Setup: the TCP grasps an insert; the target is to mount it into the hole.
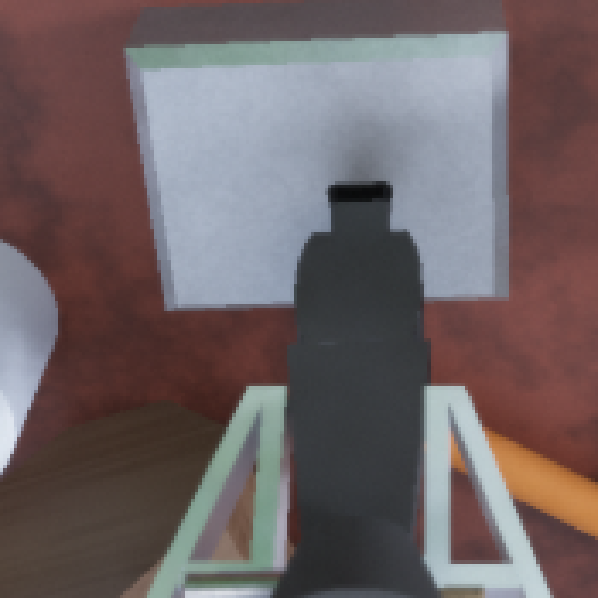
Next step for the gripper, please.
It's lined up and straight, so slide it straight in.

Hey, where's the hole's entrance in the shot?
(360, 202)

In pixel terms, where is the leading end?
(361, 216)

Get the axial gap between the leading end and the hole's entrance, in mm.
2.9 mm

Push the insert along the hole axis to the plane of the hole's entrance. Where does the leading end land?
(362, 202)

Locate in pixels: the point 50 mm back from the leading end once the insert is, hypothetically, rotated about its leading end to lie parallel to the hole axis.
(341, 556)
